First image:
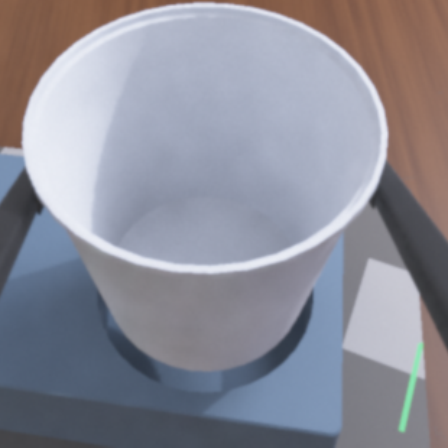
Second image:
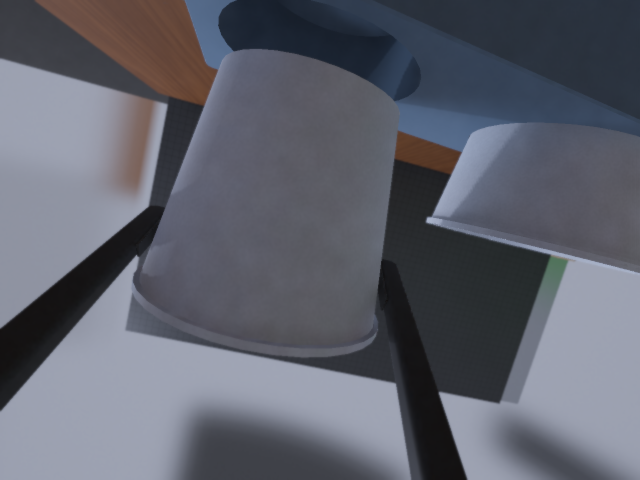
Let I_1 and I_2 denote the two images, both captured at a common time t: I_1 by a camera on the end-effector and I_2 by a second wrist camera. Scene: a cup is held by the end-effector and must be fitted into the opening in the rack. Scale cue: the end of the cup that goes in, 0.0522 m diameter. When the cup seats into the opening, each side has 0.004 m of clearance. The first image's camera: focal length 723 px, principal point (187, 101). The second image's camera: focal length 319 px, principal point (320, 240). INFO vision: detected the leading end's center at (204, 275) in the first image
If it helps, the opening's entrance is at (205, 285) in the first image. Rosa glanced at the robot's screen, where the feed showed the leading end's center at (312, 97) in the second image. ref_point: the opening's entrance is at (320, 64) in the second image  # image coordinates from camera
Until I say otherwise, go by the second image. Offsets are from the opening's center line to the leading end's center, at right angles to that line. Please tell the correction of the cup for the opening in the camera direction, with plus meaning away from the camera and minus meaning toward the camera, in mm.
+3.4 mm
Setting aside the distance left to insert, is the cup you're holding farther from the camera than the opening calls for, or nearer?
Nearer
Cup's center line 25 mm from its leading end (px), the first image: (204, 220)
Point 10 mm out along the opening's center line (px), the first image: (204, 265)
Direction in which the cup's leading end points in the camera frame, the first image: [0.02, 0.70, 0.71]
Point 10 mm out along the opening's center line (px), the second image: (312, 97)
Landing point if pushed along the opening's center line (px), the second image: (321, 59)
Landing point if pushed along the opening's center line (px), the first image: (205, 296)
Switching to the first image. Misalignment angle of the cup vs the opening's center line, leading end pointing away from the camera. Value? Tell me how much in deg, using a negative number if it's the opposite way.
0
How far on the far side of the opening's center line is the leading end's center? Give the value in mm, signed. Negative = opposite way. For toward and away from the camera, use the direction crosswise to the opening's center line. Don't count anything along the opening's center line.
-3.4
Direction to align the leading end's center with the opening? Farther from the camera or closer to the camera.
Farther
